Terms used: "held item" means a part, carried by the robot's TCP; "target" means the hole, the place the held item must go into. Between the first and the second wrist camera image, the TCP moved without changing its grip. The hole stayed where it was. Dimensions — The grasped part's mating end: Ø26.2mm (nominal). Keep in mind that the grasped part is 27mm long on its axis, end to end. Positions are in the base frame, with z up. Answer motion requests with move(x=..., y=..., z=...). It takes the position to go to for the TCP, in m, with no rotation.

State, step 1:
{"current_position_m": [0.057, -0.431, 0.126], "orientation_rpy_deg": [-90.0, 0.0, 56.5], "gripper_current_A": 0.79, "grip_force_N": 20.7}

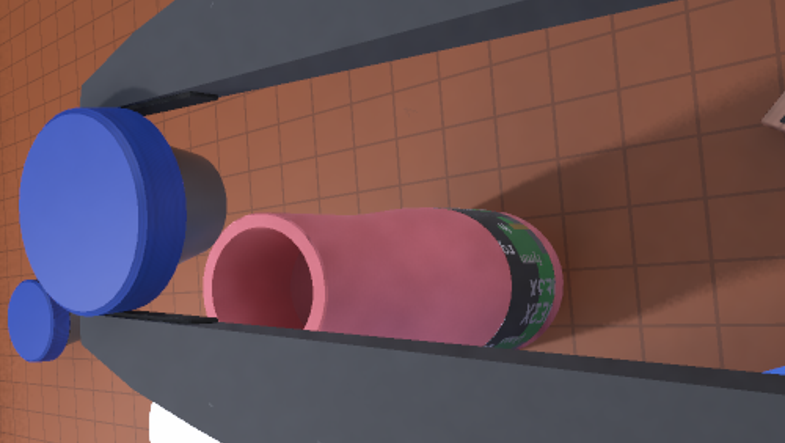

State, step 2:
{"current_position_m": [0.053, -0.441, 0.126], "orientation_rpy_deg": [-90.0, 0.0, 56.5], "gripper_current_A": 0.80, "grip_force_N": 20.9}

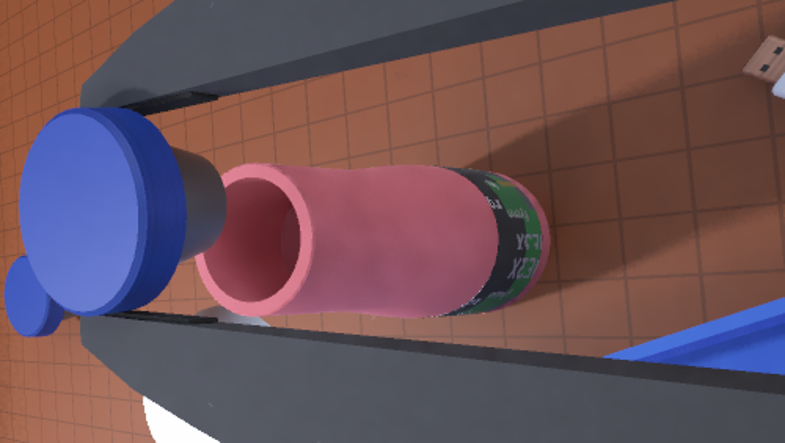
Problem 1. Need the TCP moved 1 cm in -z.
move(x=0.053, y=-0.441, z=0.116)
